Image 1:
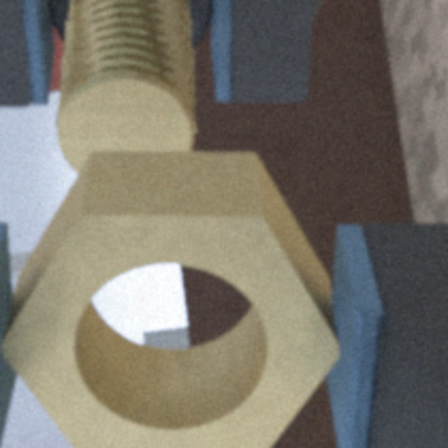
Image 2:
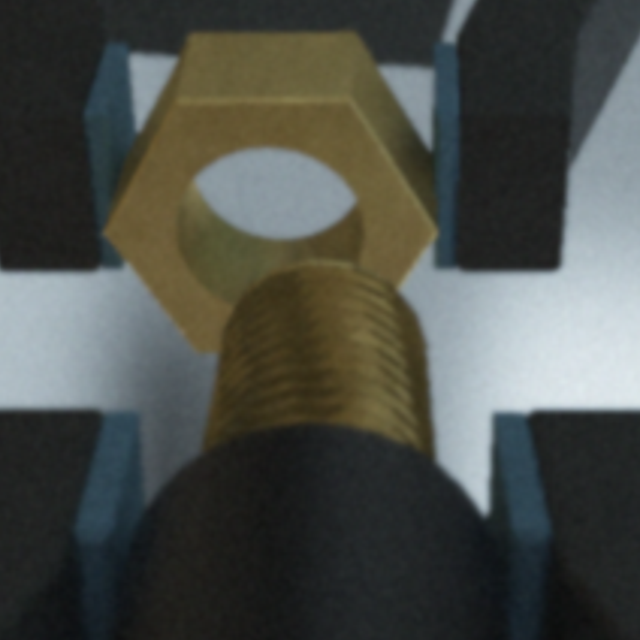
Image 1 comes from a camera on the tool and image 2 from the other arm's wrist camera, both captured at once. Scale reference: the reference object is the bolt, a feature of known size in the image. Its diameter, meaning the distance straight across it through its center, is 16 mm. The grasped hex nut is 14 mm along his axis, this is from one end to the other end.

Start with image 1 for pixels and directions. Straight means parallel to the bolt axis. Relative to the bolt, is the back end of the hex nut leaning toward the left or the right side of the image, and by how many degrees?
Toward the left side, 1.7 degrees
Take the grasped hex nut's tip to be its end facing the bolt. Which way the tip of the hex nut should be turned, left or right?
It should be turned to the left.
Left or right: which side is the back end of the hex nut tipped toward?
Left
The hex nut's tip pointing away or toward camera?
away
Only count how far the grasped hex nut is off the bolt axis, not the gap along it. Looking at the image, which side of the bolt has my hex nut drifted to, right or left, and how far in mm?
Right, 5.0 mm
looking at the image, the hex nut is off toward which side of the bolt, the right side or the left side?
the right side
